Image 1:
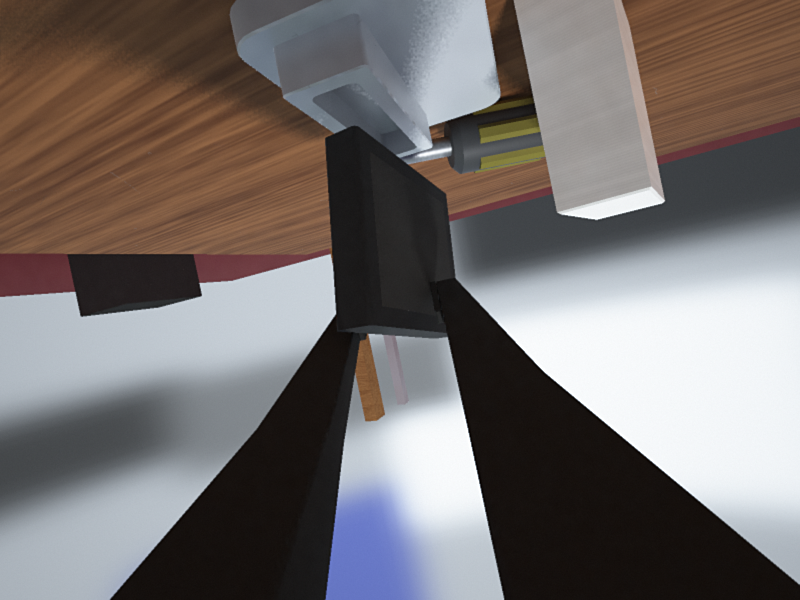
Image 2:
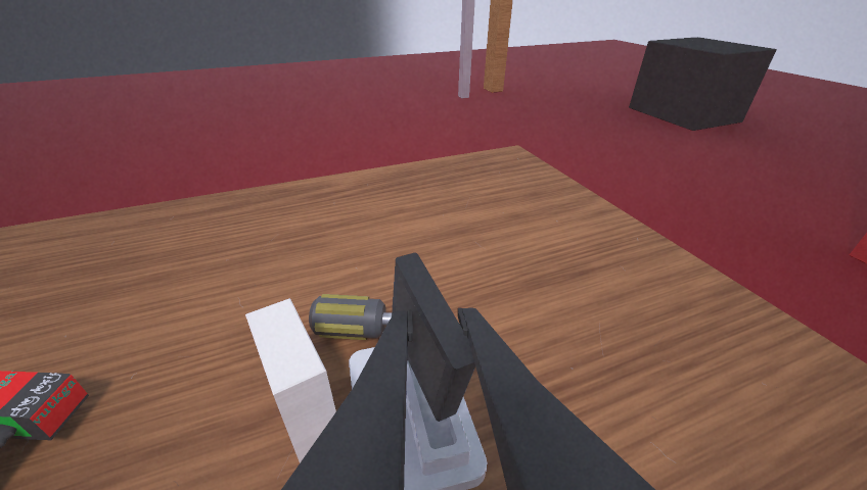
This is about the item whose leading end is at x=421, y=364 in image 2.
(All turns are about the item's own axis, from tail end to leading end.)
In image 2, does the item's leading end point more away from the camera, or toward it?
away
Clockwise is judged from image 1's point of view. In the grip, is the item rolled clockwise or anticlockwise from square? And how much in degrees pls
anticlockwise, 23 degrees
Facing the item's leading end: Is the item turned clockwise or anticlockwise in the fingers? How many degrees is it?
clockwise, 23 degrees
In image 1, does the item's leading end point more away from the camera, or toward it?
away
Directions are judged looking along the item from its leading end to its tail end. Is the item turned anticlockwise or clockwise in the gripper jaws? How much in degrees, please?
clockwise, 23 degrees
